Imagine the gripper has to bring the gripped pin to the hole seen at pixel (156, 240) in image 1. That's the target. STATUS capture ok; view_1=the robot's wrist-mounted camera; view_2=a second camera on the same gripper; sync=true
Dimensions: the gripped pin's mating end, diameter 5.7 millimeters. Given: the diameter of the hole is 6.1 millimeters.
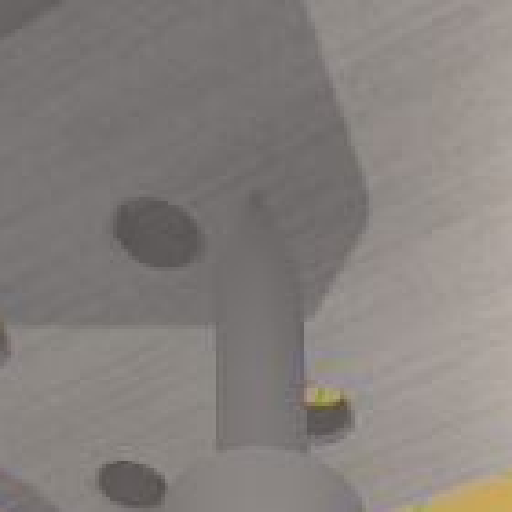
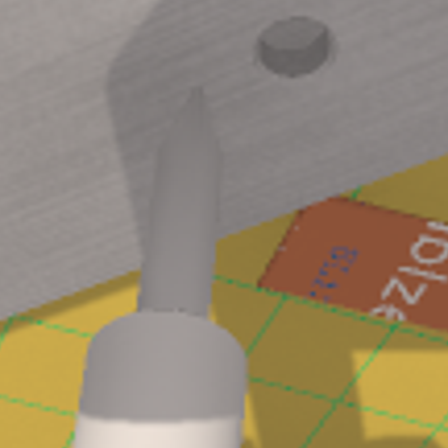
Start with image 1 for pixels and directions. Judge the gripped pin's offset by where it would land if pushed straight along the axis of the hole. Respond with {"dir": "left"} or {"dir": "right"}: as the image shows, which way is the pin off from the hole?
{"dir": "right"}

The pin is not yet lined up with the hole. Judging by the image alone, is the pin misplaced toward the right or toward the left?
Toward the right

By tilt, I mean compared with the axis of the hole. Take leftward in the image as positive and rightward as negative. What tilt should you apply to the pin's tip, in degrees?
-5.5°

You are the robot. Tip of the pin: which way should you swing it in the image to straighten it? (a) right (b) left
a

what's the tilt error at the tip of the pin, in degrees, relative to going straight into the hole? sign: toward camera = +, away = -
-3.7°

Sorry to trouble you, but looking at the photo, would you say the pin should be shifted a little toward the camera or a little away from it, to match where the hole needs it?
away

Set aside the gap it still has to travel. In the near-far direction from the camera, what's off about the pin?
It's too near the camera.

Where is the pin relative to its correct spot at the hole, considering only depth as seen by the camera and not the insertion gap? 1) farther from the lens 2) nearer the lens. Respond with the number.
2
